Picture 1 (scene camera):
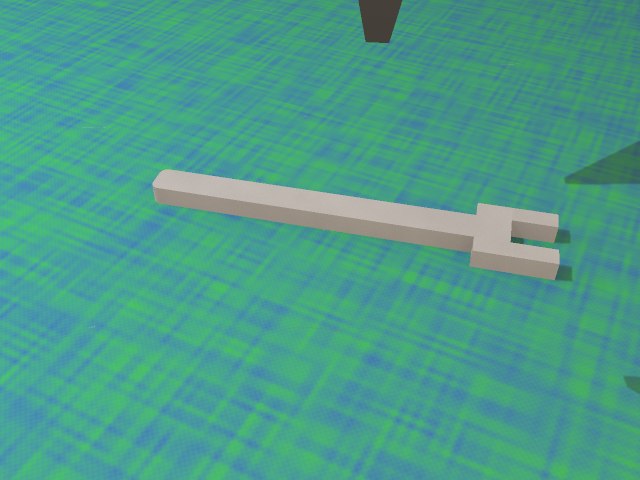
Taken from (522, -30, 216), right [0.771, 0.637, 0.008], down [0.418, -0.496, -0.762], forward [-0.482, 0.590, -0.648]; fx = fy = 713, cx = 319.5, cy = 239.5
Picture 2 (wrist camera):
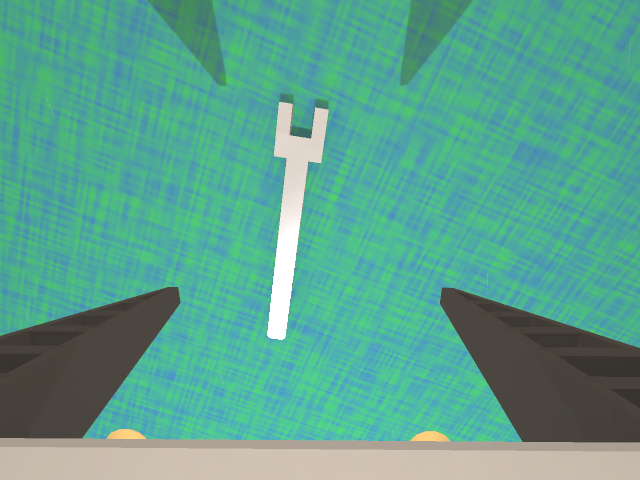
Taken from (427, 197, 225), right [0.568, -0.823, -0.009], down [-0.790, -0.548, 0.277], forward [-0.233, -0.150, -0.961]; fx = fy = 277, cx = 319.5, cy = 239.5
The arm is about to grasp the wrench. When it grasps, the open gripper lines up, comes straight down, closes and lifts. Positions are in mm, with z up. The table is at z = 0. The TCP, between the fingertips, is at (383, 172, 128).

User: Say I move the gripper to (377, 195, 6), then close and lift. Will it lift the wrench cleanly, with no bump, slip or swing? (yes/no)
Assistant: yes

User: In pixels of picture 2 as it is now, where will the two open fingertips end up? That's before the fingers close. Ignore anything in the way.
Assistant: (226, 214) and (352, 214)

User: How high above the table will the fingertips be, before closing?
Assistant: 6 mm
